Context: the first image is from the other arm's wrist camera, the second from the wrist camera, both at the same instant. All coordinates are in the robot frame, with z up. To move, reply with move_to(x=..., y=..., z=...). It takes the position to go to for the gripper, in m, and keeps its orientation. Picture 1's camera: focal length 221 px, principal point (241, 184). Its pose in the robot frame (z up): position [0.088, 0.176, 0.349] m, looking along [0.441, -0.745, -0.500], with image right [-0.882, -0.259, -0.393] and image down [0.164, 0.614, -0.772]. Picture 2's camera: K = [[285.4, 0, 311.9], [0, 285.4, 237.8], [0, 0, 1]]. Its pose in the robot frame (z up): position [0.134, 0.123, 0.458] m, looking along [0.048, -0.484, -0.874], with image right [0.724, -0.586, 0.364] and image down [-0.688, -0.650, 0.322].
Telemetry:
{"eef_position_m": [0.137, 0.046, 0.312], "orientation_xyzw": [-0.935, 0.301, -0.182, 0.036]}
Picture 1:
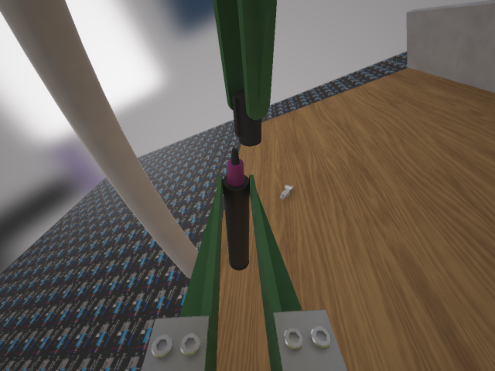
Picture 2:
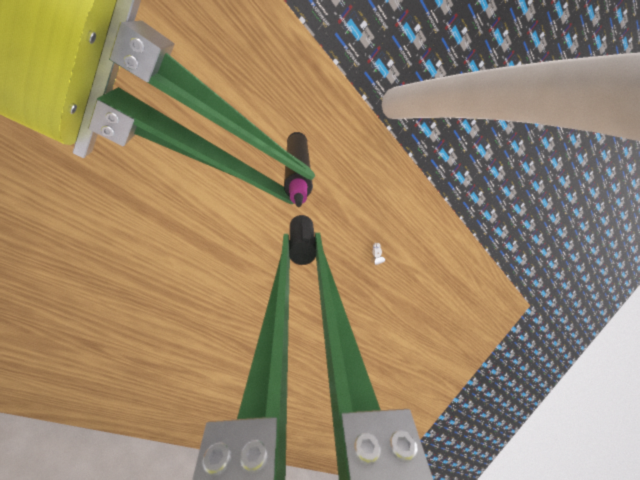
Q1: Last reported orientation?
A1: [-0.935, 0.301, -0.182, 0.036]
